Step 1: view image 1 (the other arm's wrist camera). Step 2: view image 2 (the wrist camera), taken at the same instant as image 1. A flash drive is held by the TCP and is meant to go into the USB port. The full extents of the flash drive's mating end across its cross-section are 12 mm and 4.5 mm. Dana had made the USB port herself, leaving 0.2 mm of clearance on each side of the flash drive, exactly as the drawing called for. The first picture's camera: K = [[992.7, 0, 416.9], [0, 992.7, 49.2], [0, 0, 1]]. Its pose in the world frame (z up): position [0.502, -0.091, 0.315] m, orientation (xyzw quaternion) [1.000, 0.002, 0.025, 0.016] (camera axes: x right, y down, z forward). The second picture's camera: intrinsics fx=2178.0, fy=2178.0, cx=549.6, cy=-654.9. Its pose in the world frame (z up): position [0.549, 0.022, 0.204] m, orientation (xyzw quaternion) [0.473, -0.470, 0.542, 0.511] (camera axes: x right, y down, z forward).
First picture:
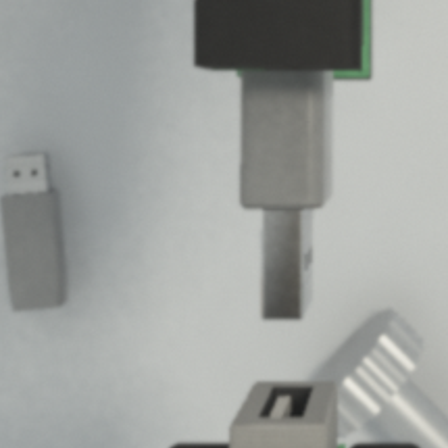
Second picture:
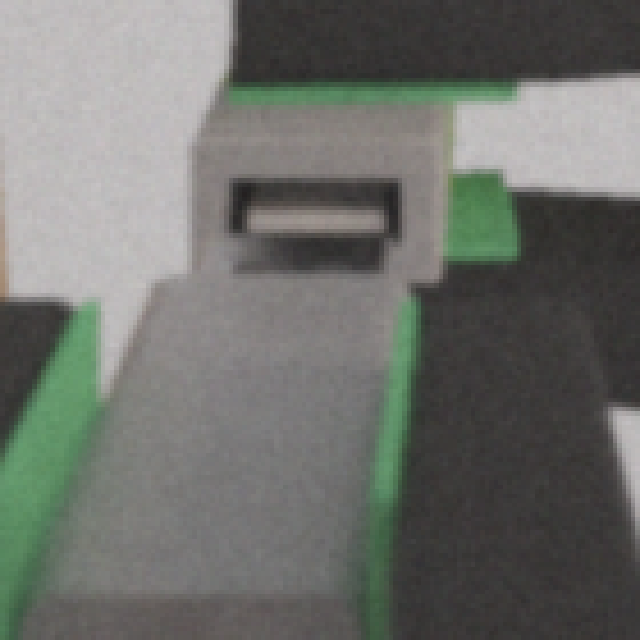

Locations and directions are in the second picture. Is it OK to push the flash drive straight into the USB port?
Yes. It's lined up and straight, so slide it straight in.

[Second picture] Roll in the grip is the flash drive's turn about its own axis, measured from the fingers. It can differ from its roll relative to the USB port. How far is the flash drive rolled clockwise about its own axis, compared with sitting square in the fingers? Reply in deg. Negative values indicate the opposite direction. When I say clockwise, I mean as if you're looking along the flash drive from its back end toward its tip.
0.0

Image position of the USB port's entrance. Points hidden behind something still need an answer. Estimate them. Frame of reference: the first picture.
[287, 401]

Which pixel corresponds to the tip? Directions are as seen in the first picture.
[288, 309]

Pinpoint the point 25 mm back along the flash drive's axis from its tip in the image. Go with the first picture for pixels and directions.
[289, 89]

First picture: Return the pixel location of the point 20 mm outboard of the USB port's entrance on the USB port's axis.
[288, 222]

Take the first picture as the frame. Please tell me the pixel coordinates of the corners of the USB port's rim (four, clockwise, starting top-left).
[273, 386], [313, 386], [303, 417], [257, 417]

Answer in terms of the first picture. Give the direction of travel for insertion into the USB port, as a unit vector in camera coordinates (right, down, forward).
[0.00, 1.00, -0.07]

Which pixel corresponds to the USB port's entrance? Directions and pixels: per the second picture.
[315, 212]

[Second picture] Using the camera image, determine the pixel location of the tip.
[299, 268]

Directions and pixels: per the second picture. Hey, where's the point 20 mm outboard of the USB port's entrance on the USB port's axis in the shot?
[283, 332]

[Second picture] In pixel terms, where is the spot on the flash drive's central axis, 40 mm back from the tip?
[213, 602]

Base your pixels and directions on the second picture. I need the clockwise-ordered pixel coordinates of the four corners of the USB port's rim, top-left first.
[227, 177], [402, 178], [402, 247], [226, 247]

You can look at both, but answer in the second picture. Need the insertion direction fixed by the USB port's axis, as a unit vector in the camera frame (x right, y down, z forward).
[-0.01, 0.03, 1.00]

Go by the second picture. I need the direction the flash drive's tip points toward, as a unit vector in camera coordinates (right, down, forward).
[-0.01, 0.03, 1.00]

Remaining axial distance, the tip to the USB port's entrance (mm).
10.2 mm

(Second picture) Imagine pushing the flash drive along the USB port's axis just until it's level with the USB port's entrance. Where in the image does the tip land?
[314, 212]

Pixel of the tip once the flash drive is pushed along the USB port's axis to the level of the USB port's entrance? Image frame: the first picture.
[287, 401]
